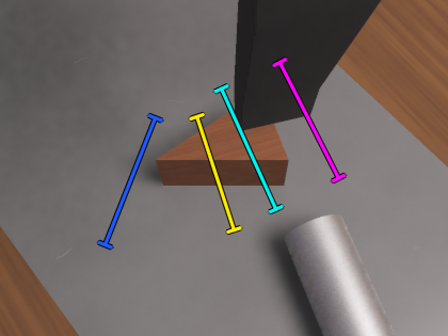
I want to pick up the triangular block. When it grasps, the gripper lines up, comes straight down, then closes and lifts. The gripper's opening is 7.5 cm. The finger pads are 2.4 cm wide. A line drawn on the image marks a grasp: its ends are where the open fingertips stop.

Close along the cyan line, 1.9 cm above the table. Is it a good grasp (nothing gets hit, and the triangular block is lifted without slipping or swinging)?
Yes
